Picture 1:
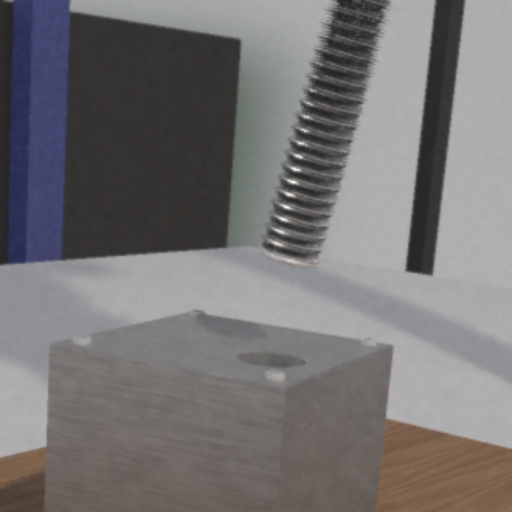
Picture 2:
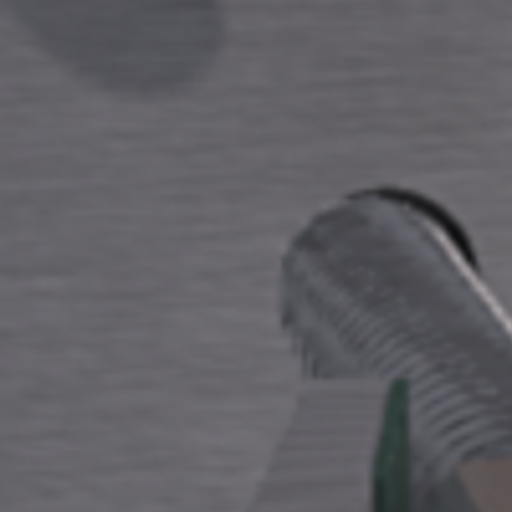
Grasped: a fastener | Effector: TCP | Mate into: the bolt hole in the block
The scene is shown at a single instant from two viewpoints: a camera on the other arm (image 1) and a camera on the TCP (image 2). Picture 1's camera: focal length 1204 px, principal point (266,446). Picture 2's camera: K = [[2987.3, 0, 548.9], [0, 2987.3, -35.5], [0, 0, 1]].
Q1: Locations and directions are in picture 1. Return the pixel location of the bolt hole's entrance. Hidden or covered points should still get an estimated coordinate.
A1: (270,359)
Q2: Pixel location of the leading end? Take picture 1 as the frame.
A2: (288,257)
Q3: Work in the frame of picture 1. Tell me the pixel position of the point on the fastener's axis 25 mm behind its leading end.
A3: (317,156)
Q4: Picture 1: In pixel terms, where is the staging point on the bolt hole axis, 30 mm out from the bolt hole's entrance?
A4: (280,235)
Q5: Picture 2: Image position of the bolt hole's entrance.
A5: (387,277)
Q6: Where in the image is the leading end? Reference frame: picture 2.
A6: (364,284)
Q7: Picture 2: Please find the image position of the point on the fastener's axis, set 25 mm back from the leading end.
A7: (410,361)
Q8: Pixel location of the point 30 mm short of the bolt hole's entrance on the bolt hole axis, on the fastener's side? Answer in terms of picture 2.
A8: (361,358)
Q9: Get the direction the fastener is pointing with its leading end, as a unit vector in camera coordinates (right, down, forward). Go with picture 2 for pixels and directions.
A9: [-0.20, -0.14, 0.97]
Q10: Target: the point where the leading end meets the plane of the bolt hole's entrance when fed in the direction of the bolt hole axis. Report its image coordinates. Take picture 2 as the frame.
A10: (384,225)
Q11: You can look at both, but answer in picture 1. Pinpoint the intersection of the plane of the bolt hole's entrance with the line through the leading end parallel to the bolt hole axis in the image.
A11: (279,356)
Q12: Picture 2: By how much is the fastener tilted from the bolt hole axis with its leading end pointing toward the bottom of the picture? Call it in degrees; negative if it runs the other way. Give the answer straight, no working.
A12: -0.9
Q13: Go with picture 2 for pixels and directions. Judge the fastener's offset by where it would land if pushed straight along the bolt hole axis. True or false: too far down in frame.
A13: False
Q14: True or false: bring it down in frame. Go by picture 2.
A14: True
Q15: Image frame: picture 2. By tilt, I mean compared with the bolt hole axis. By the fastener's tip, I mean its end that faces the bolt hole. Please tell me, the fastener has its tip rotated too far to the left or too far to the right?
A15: Too far to the left.
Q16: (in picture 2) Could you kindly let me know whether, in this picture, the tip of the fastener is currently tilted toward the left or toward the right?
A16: The tip is tilted toward the left.
